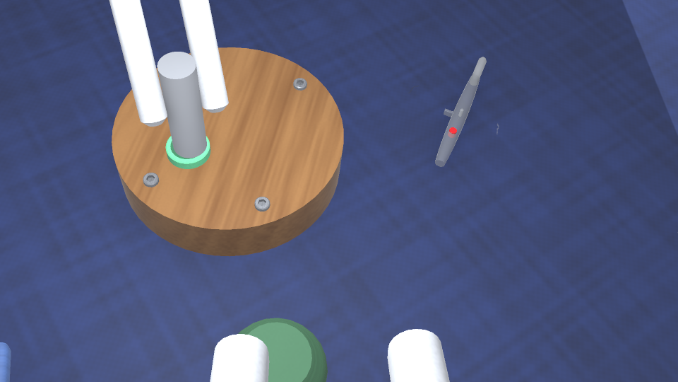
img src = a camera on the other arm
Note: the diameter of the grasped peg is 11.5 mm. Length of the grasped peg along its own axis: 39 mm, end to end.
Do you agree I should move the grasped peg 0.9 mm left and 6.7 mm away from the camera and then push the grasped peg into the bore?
Yes. It's already straight, so go ahead.

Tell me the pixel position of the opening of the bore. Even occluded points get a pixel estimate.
(187, 145)

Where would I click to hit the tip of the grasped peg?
(190, 144)

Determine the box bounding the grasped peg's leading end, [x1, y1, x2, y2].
[173, 132, 206, 157]

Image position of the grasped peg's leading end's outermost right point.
(206, 142)

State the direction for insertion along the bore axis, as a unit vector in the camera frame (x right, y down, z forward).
[-0.08, 0.55, 0.83]

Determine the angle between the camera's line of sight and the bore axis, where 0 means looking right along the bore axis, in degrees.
37

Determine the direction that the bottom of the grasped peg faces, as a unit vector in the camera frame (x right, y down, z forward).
[-0.07, 0.57, 0.82]

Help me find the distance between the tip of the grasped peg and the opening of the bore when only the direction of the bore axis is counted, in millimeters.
8.8

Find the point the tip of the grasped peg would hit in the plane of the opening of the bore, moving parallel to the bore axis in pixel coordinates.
(192, 159)

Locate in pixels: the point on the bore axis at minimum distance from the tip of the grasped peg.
(185, 130)

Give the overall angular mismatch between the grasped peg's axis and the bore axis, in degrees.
1
